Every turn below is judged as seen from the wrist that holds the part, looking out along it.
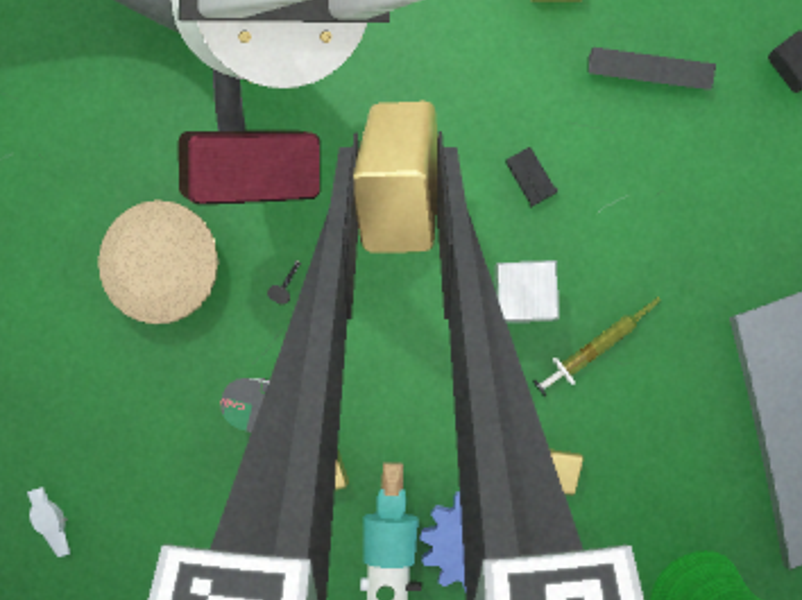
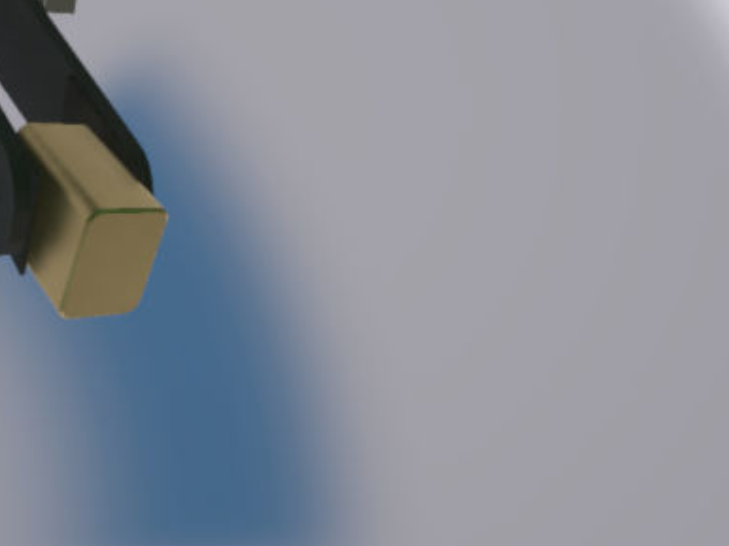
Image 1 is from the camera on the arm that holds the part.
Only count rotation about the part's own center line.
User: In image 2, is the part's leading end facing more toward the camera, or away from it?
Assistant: Toward
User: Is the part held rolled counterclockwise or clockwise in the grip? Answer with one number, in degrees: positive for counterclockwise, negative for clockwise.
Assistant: 6
